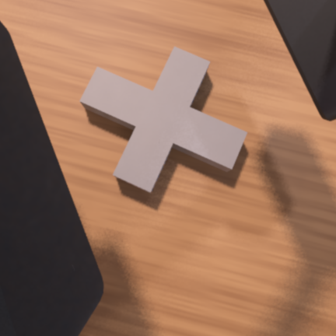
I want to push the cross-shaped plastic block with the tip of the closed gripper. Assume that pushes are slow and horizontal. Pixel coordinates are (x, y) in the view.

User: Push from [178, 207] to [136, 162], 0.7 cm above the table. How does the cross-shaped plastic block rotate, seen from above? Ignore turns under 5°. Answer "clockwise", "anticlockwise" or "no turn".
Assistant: clockwise
